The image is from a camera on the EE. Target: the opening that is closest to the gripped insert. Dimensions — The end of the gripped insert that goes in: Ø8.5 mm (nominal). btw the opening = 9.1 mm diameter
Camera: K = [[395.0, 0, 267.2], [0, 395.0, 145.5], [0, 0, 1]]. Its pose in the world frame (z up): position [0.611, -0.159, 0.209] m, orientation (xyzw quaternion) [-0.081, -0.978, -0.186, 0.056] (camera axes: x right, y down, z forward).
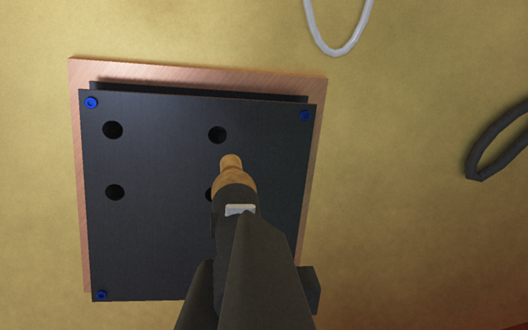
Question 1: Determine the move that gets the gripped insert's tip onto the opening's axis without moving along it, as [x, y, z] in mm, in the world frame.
[4.4, 0.3, 0.0]
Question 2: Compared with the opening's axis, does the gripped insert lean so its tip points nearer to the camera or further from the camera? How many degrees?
2° nearer
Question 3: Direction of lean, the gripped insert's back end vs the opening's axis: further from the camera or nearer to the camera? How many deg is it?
2° further
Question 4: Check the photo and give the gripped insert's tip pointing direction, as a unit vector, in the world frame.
[-0.01, -0.03, -1.00]
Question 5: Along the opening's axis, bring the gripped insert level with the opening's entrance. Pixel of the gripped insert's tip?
(226, 133)
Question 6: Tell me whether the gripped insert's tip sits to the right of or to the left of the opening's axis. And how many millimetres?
4 mm right
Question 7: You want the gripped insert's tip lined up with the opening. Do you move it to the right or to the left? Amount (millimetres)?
4 mm left
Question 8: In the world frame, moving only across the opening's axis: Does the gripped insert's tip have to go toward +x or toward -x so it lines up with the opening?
+x
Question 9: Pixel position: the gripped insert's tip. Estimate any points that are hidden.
(230, 162)
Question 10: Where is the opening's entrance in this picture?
(217, 135)
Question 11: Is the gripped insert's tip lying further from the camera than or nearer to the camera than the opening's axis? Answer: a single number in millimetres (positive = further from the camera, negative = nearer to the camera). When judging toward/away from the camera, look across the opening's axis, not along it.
-1
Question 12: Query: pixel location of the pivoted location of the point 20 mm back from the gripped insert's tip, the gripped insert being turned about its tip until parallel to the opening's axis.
(233, 184)
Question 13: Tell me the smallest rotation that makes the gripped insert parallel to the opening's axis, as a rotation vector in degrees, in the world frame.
[2, 0, 0]
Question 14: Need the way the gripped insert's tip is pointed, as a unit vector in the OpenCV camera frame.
[-0.14, -0.38, 0.91]
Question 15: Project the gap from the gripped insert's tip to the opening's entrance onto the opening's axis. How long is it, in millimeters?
37 mm
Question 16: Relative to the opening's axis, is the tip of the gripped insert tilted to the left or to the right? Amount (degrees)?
0°
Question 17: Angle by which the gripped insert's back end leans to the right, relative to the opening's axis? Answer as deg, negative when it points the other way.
0
